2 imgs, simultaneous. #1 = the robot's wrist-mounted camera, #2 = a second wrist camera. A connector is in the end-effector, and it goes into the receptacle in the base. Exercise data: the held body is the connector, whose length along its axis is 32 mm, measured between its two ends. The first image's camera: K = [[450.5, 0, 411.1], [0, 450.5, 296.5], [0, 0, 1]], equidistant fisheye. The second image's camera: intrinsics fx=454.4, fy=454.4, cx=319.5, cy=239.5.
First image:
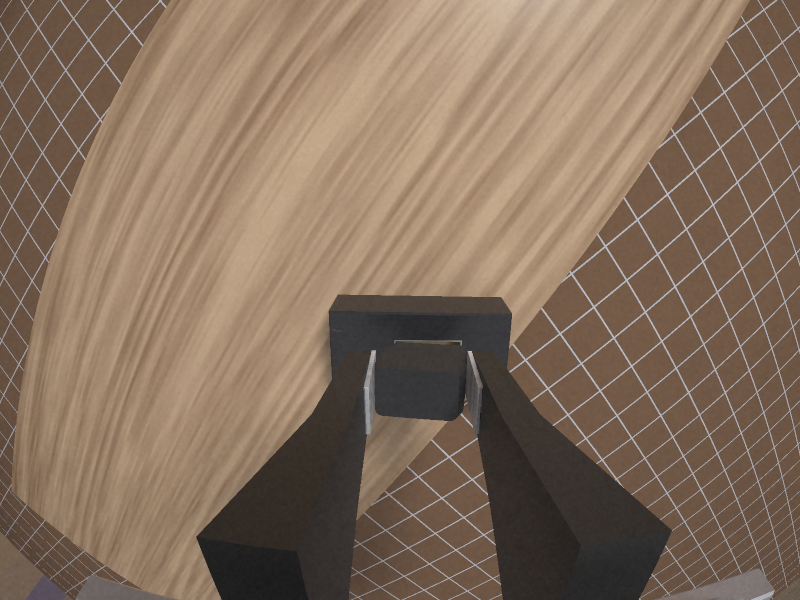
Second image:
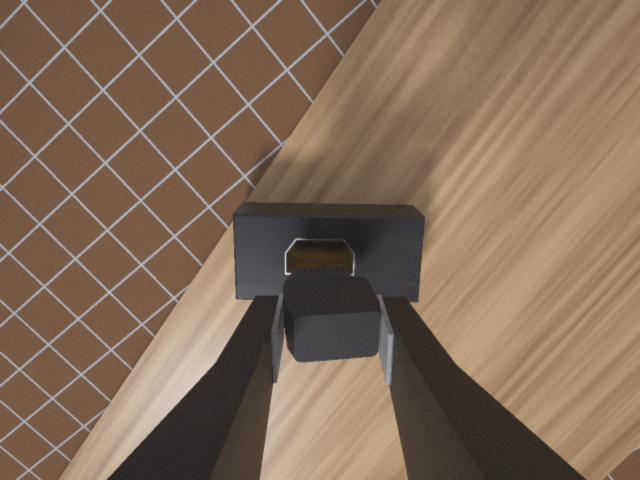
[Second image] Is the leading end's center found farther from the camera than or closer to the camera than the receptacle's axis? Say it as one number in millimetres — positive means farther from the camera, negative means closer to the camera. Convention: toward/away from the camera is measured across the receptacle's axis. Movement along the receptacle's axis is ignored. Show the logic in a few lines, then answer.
The second image: leading end at [319, 283], receptacle at [319, 257]
The first image: leading end at [429, 360], receptacle at [427, 356]
Let g be the gap along the axis, d the offset away from the second image's camera, and s the offset to the right in the second image
s ≈ -0.1 mm
In the second image it looks 8.7 mm out along the axis: 0.3 g + 0.95 d = 8.7
In the first image it looks 1.2 mm out along the axis: 0.41 g - 0.91 d - 0.08 s = 1.2
Solving: g = 13.7 mm, d = 4.8 mm
Final answer: 4.8
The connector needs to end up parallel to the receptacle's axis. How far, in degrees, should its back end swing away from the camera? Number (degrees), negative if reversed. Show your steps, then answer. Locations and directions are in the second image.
Leading end at [319, 283]
30 mm back along its center line: [335, 332]
If it were straight, that would be at [319, 322]
The difference has a component of 11.0 px farther from the camera
At about 3.32 px/mm, that's 11.0 / 3.32 = 3.3 mm
Its back end leans asin(3.3 / 30) = 6° that way, so its leading end points closer to the camera
Final answer: -6
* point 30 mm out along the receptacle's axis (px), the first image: [430, 394]
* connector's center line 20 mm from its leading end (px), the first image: [421, 380]
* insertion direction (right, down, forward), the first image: [0.00, -0.28, 0.96]
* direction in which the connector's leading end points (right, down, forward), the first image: [0.15, -0.17, 0.97]
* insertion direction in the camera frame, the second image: [0.00, -0.27, 0.96]
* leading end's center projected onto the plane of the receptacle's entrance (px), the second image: [319, 269]
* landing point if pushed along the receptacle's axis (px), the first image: [428, 345]
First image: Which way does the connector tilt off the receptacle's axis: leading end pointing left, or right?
right
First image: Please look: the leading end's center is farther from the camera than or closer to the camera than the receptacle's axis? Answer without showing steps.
closer
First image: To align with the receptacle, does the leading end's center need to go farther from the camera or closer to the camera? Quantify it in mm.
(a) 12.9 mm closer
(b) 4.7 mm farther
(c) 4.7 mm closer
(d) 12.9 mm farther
b
